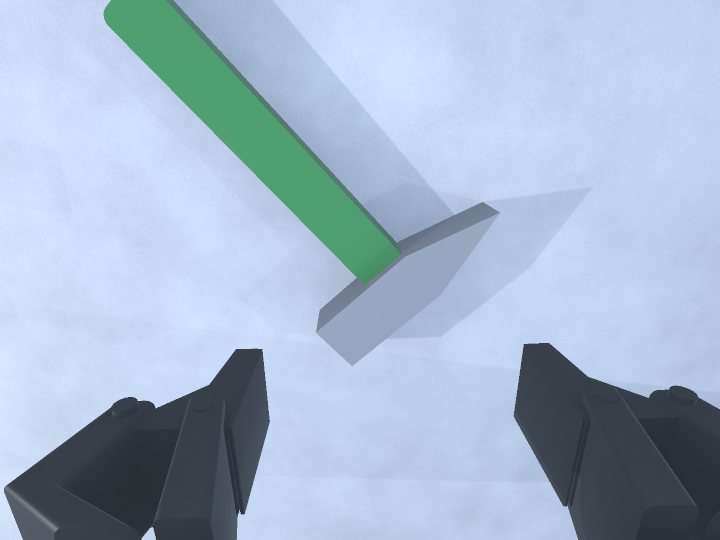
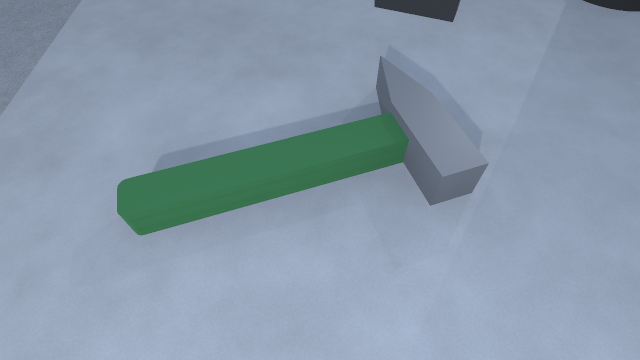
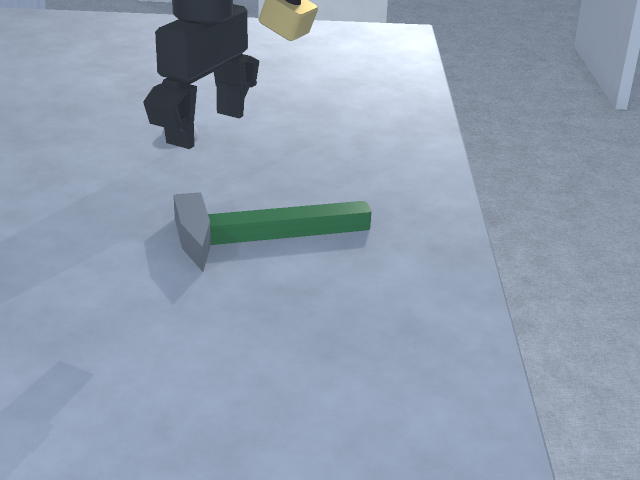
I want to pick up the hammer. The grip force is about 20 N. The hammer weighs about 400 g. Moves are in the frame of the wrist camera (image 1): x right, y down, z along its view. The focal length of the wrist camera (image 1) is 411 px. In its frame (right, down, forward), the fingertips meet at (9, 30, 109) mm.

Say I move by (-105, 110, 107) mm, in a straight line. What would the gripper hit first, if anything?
Nothing
